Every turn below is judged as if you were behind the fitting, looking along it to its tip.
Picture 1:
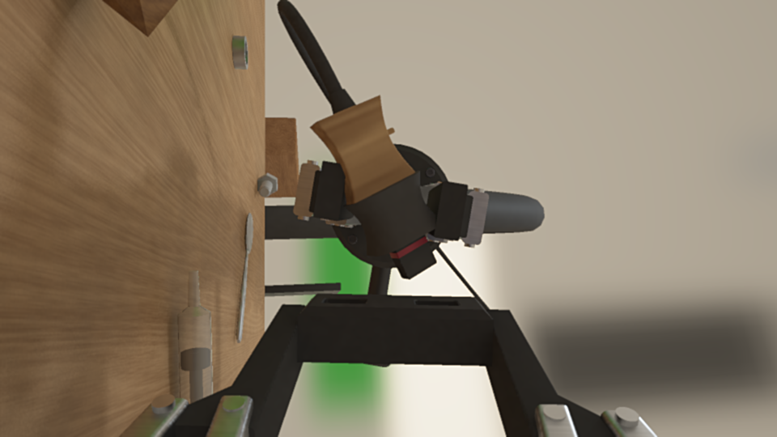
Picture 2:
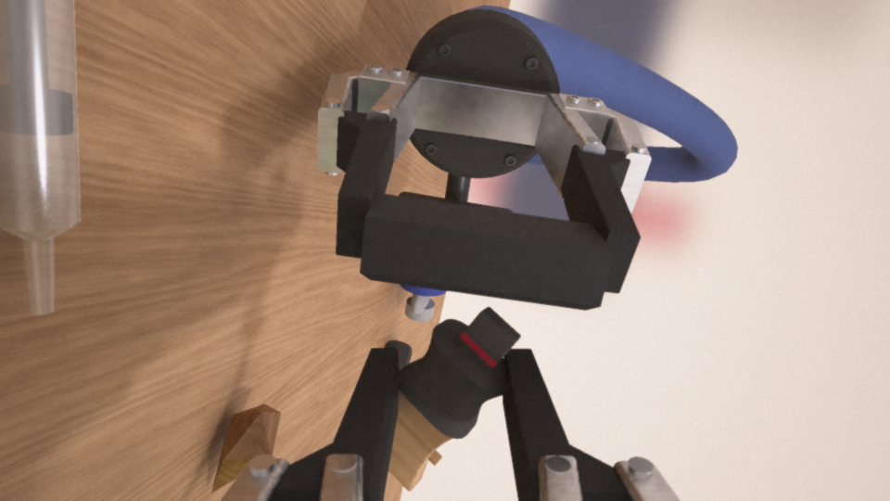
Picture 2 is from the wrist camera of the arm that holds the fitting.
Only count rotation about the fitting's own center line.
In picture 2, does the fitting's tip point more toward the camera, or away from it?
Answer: toward
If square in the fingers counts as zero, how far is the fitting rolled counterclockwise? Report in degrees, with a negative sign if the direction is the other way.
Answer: 29
